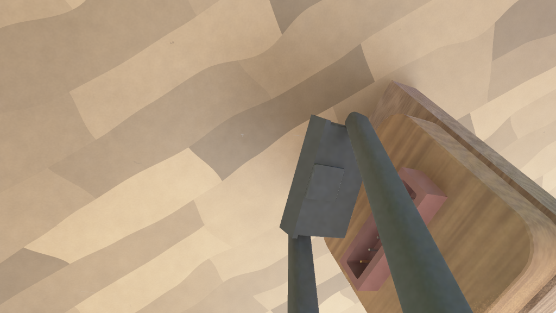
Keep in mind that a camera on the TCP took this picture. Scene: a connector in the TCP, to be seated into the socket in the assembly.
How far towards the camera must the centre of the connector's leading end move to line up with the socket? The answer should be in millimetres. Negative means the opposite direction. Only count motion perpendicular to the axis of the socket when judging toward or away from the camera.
9.5
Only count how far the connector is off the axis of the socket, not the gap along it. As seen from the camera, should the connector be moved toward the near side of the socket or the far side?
near
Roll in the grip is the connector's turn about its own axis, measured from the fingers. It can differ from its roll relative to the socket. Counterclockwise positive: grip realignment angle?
-20°
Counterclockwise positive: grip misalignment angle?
+20°
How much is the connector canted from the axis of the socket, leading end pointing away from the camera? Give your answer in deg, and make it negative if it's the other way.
0
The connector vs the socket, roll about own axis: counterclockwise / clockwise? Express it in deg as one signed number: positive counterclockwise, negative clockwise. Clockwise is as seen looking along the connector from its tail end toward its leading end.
20
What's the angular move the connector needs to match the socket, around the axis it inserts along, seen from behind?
20 degrees clockwise
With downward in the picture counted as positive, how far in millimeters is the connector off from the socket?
-15.2 mm
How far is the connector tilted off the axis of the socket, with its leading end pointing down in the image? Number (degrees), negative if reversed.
0
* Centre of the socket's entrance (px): x=378, y=230
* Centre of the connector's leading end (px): x=353, y=184
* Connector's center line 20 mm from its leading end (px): x=308, y=177
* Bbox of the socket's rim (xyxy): [345, 178, 417, 279]
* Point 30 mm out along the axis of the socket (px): x=308, y=224
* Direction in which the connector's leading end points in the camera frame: [0.84, 0.14, 0.53]
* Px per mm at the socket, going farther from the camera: 2.1
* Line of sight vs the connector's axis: 49°
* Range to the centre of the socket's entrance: 15.8 cm
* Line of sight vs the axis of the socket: 45°
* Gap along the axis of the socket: 5.4 mm
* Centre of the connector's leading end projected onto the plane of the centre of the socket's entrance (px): x=364, y=185
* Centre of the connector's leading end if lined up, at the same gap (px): x=367, y=229
